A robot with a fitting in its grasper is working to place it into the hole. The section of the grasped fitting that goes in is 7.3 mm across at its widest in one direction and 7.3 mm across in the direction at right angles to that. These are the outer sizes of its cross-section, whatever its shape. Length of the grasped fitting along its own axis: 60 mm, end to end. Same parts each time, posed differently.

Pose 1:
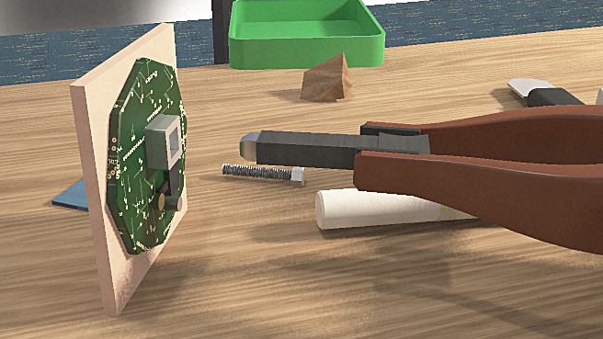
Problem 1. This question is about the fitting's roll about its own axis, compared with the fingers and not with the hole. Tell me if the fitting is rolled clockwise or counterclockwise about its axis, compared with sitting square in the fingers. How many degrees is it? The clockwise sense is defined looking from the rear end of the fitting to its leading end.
0°

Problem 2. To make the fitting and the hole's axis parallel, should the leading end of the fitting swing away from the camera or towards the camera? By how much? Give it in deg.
2° away

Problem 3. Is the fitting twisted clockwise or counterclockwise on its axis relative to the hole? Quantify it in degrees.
0°

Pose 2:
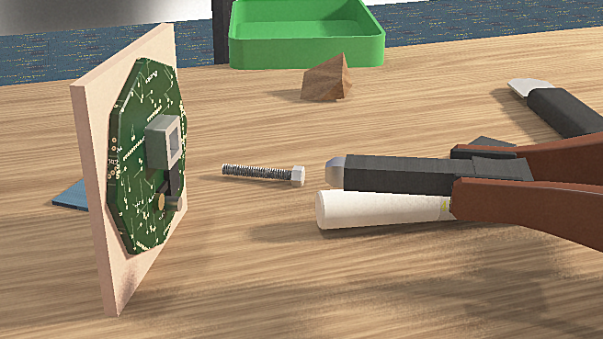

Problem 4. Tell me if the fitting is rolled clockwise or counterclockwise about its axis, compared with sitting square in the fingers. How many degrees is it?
0°

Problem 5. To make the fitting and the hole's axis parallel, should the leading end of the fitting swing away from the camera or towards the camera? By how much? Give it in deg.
0°

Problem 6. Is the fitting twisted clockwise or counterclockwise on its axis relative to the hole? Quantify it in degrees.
0°

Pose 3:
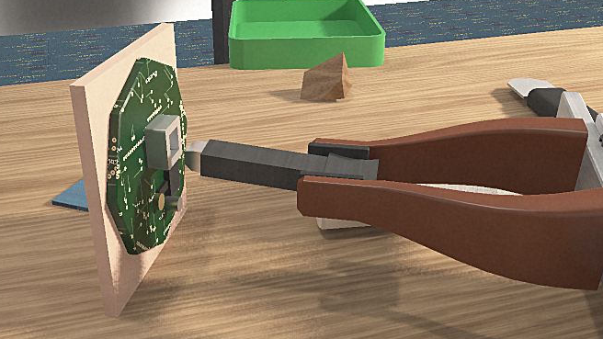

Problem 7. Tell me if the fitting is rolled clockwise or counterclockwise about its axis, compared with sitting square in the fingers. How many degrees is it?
0°

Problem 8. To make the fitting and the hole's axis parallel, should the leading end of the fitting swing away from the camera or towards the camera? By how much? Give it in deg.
2° away

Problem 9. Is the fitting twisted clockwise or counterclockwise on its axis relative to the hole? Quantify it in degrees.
4° counterclockwise

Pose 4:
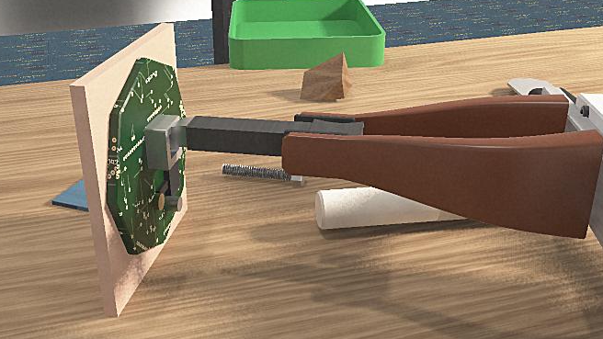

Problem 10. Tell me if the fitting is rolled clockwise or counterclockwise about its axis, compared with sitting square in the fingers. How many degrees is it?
6° counterclockwise

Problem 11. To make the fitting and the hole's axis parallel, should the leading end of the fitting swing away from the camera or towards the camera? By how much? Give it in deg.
0°

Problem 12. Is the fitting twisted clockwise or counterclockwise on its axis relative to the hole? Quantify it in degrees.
0°

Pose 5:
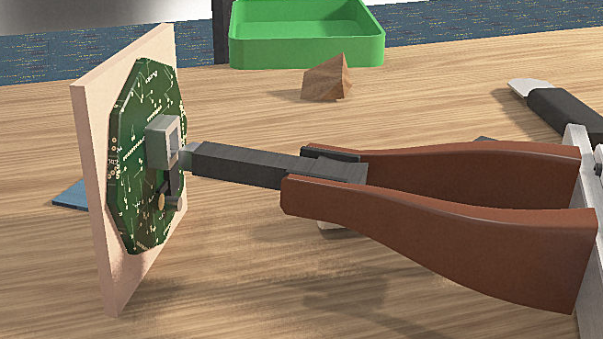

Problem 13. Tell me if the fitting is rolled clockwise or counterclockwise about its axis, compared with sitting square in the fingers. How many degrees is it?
0°

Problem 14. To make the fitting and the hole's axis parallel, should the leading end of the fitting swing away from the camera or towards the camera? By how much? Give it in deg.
4° towards

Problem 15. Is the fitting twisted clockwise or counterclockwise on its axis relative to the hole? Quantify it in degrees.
0°

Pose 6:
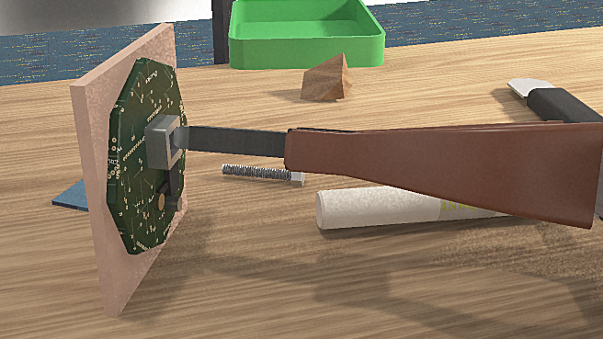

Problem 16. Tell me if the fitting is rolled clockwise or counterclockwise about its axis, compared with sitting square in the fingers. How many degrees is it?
0°

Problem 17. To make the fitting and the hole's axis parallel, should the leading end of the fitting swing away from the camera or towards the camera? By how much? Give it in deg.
1° away

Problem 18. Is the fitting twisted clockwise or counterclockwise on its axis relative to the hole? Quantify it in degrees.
20° clockwise
